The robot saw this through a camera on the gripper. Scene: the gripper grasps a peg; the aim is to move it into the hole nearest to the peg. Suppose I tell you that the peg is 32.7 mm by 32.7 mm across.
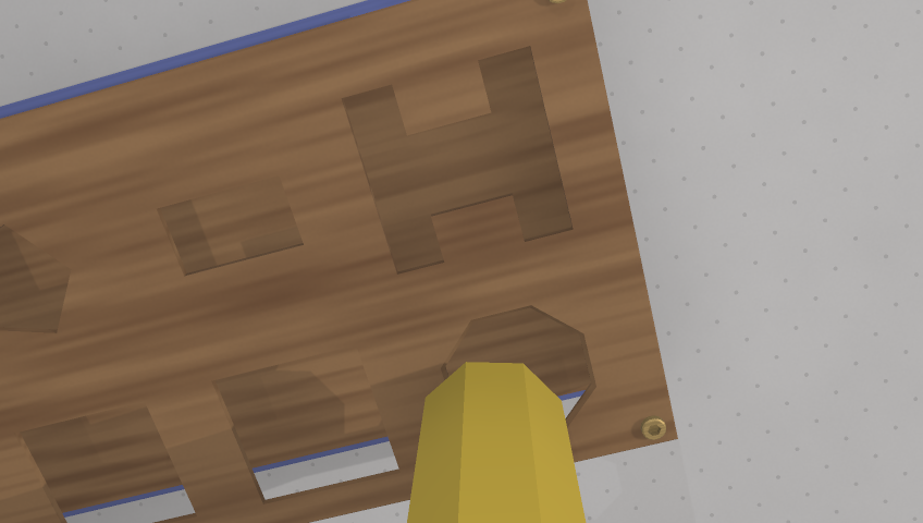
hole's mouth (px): (518, 377)
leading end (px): (492, 424)
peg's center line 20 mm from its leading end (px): (493, 470)
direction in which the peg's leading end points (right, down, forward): [0.03, -0.31, 0.95]
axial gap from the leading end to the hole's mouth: 4.1 mm
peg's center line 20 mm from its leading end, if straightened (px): (495, 472)
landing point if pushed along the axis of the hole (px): (492, 415)
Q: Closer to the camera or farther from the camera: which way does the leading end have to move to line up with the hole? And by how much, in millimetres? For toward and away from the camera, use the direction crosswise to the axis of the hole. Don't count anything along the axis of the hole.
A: 9.8 mm closer
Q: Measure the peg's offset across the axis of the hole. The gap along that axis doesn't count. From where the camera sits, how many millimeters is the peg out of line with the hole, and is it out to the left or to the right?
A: 7.4 mm, to the left
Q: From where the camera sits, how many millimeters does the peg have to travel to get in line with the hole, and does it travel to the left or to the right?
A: 7.4 mm, to the right
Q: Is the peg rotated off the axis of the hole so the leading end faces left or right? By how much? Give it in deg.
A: 1.1° right
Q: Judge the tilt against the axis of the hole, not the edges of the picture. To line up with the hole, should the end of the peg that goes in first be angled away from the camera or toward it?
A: toward
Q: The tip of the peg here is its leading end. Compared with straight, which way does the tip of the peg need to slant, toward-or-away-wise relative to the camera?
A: Toward the camera
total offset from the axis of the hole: 12.3 mm
